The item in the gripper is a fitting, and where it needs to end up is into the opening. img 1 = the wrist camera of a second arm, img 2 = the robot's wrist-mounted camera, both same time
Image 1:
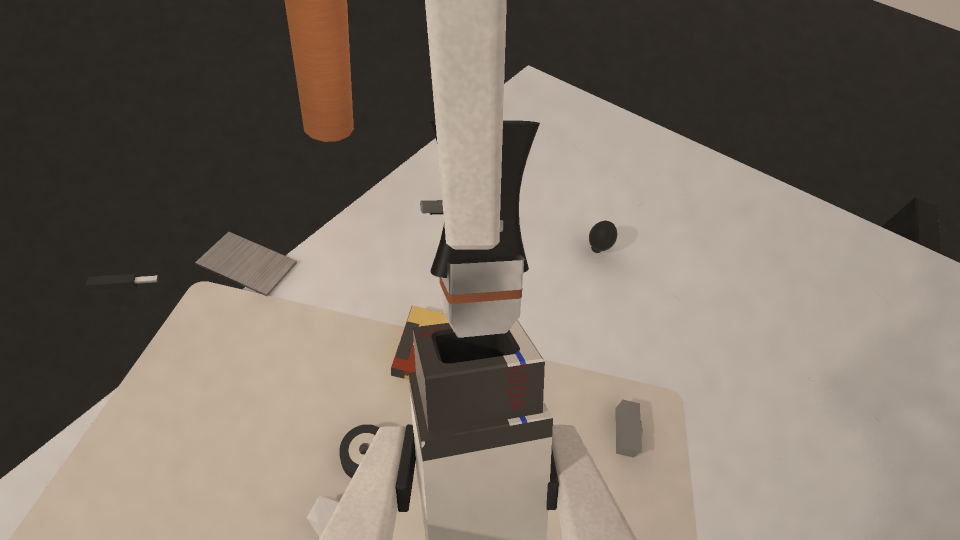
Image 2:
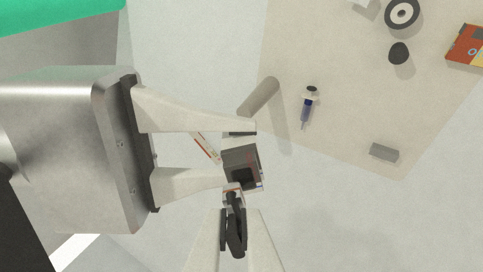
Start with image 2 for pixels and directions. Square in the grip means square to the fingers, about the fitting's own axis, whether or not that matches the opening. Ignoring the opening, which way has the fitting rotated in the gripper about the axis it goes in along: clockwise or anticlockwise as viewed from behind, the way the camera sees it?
anticlockwise
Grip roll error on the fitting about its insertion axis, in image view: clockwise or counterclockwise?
counterclockwise
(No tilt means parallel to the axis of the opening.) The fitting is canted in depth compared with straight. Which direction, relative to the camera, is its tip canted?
Toward the camera
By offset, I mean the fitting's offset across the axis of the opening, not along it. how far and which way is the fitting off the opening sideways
5 mm left
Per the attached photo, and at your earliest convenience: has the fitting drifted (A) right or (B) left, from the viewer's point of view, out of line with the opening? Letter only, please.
B
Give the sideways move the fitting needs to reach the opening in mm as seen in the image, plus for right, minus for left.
+5 mm
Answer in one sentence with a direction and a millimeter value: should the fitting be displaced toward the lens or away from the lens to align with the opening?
It should be displaced 1 mm toward the lens.
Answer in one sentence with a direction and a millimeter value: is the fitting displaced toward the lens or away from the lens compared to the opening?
It is displaced 1 mm away from the lens.
